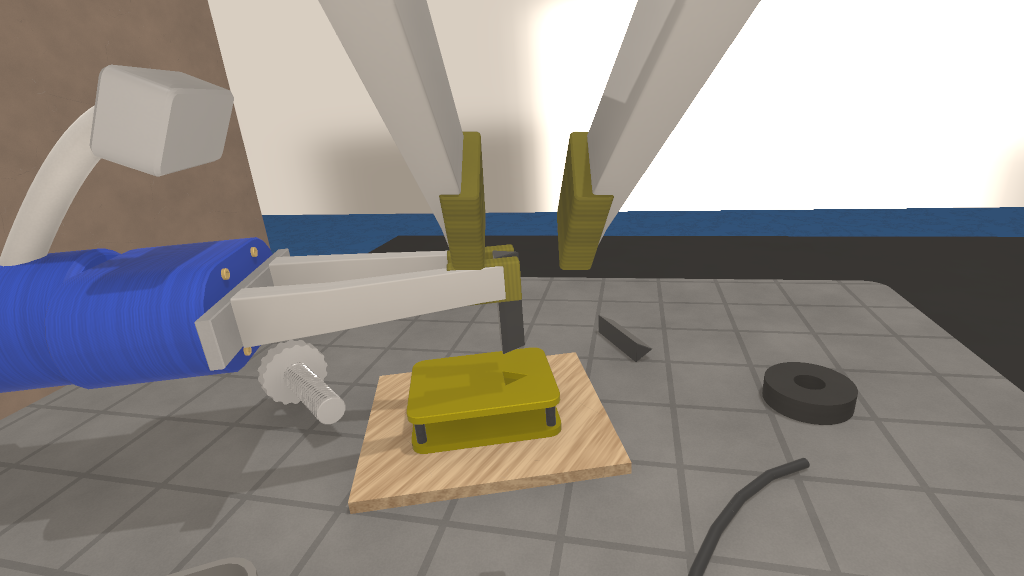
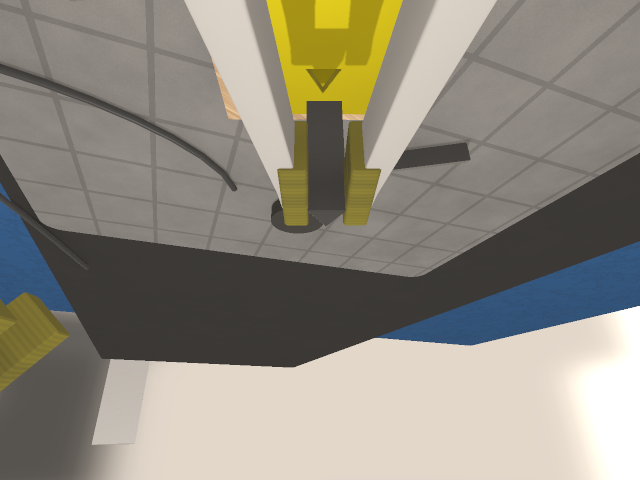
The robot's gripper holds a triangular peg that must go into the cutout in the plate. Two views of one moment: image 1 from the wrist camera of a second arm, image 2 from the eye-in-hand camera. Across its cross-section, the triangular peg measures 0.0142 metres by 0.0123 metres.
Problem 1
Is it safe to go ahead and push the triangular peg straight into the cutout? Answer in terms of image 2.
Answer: Yes. It's lined up and straight, so guide it straight in.
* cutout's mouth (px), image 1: [512, 376]
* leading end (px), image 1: [509, 347]
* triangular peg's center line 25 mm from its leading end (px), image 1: [505, 303]
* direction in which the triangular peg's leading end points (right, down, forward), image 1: [0.07, 0.93, 0.35]
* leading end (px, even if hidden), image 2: [323, 107]
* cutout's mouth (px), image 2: [323, 77]
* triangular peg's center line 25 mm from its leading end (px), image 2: [325, 156]
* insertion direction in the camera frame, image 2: [-0.01, -0.90, 0.44]
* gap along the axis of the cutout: 17.6 mm
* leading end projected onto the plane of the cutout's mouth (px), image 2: [323, 77]
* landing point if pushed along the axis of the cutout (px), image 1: [511, 376]
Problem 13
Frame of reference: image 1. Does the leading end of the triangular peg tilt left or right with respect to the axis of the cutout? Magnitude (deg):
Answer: 0.1 degrees right
